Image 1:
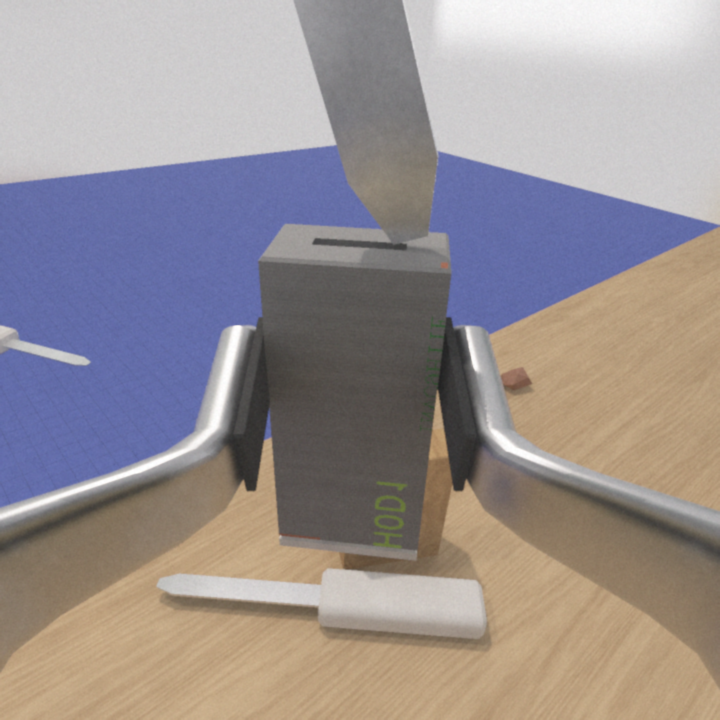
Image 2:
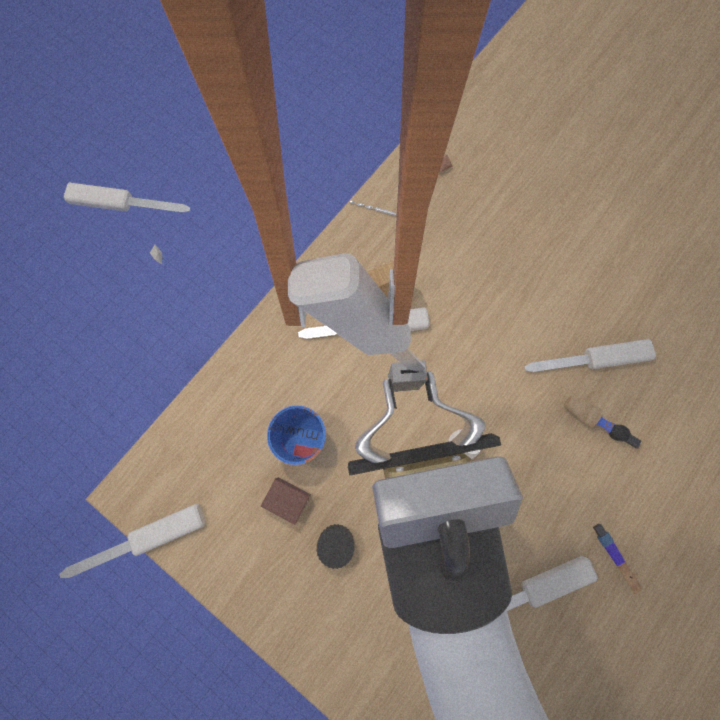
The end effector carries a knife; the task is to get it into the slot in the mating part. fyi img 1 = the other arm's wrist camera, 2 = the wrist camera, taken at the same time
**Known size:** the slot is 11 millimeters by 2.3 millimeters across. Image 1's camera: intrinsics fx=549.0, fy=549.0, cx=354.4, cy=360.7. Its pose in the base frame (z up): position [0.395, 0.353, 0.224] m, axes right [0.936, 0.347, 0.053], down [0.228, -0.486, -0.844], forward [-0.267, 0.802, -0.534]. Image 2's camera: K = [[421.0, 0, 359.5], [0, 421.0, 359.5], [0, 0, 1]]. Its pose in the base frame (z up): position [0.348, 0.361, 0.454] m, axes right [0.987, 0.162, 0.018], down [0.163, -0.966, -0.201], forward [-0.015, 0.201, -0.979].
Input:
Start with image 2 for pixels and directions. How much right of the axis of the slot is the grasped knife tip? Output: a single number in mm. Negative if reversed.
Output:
5.8
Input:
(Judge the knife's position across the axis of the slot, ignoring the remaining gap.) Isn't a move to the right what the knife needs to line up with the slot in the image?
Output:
No
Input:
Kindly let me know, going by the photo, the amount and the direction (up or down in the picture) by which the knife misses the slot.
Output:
Up, 0.7 mm
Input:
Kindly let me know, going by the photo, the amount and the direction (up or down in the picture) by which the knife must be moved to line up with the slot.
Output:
Down, 0.7 mm
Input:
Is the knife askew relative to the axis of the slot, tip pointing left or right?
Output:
right
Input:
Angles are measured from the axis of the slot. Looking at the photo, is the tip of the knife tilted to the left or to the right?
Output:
To the right.
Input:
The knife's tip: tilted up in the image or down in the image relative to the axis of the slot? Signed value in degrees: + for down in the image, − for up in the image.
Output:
1
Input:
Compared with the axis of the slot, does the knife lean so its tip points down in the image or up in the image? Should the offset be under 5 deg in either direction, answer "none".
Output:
none
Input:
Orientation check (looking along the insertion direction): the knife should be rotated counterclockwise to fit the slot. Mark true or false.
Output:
True
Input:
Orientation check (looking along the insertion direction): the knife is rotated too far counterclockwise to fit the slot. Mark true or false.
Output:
False
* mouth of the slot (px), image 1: (359, 244)
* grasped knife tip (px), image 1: (410, 239)
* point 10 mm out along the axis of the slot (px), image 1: (362, 154)
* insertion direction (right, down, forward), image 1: [-0.02, 0.85, 0.53]
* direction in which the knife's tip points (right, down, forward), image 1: [0.29, 0.85, 0.43]
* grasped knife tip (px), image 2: (419, 370)
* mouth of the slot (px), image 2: (409, 371)
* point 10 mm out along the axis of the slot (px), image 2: (411, 368)
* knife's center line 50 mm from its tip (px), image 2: (398, 350)
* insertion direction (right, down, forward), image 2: [0.01, 0.20, 0.98]
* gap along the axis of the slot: 0.8 mm
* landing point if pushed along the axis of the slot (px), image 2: (419, 370)
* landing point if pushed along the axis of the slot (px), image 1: (410, 246)
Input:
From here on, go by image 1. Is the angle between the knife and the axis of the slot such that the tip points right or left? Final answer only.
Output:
right
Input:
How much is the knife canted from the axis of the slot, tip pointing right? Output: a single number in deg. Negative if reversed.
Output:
18
